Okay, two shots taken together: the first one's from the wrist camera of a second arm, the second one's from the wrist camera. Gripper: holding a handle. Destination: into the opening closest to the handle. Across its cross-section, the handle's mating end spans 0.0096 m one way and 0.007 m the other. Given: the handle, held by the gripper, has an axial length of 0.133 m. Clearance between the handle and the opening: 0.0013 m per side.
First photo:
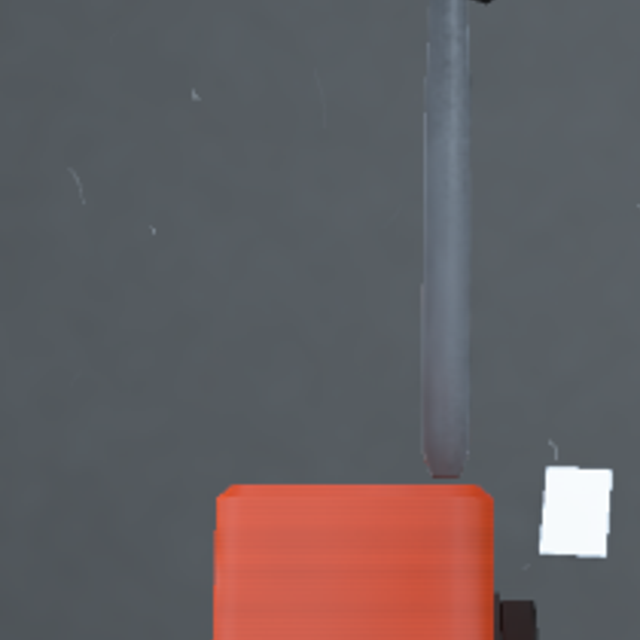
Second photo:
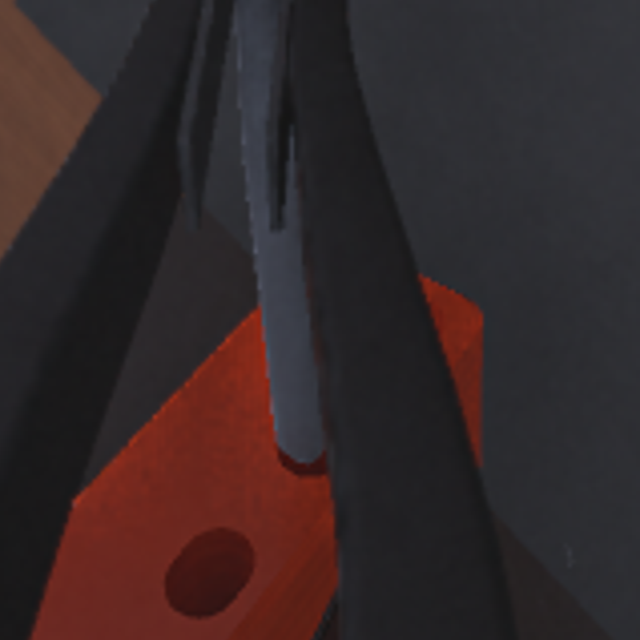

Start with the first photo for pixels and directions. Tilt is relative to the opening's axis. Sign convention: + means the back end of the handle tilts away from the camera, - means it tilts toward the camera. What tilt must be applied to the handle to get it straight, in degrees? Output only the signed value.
+3
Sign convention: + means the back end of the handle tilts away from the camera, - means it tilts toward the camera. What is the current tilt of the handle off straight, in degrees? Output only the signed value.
-3
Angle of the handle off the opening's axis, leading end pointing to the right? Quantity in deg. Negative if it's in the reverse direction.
0
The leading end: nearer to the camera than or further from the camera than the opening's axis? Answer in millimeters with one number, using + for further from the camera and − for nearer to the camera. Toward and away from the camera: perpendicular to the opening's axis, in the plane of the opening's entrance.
-4.2
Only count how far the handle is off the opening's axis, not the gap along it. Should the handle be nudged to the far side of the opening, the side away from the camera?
Yes
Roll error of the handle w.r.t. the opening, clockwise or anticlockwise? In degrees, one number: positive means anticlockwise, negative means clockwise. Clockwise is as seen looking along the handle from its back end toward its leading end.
4
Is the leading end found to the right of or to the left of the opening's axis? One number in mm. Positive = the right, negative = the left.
1.7
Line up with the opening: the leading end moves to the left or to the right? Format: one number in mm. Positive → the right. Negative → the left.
-1.7
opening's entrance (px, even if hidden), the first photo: [433, 510]
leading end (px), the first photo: [445, 477]
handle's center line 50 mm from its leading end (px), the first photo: [447, 141]
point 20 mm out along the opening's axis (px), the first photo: [434, 378]
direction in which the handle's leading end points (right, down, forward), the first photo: [0.00, 1.00, -0.06]
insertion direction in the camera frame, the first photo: [0.00, 0.99, -0.11]
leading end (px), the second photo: [309, 444]
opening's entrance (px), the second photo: [317, 438]
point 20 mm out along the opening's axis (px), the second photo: [312, 332]
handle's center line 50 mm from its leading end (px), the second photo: [282, 162]
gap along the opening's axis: 4.5 mm
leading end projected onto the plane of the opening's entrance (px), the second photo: [310, 468]
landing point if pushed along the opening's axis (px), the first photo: [445, 508]
